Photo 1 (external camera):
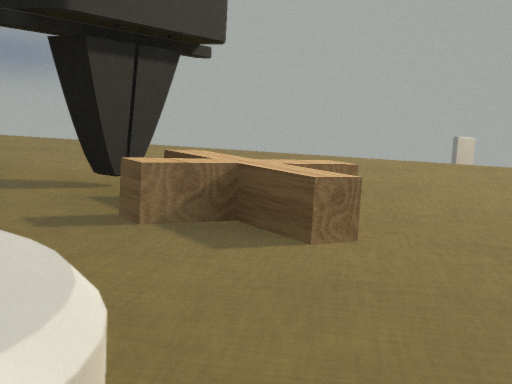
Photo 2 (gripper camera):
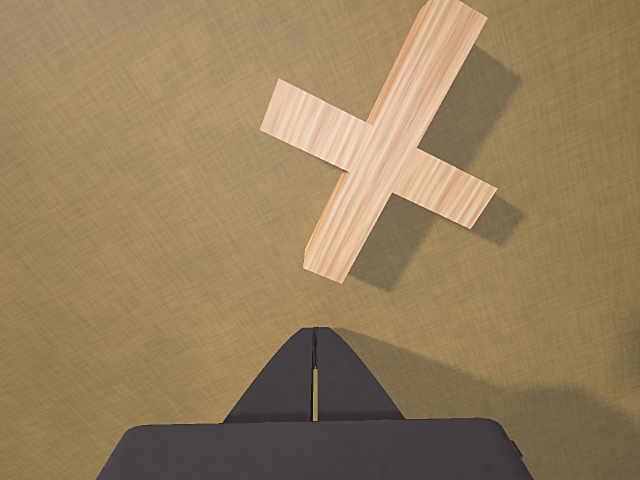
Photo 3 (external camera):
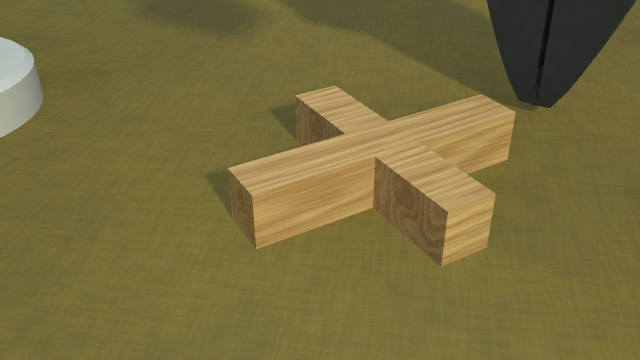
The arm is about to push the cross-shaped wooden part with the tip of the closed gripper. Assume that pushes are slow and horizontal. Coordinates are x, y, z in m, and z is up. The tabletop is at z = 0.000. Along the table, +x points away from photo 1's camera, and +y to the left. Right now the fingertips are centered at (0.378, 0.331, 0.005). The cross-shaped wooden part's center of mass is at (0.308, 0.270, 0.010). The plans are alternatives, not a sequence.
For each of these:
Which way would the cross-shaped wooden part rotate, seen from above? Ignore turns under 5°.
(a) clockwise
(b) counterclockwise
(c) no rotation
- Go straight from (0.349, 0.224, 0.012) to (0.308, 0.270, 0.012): c
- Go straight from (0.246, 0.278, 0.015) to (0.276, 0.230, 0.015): b
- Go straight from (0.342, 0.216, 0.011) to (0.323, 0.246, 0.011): c
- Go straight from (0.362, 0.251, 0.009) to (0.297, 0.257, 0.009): a
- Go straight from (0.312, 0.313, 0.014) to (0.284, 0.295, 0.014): b
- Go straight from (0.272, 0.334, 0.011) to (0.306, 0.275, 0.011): c
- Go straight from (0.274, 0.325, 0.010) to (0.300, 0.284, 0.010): c
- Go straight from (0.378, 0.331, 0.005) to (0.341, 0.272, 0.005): a
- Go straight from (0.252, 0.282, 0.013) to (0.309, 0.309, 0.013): a
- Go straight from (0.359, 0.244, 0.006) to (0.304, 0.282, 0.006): b
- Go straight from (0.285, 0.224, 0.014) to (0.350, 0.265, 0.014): b
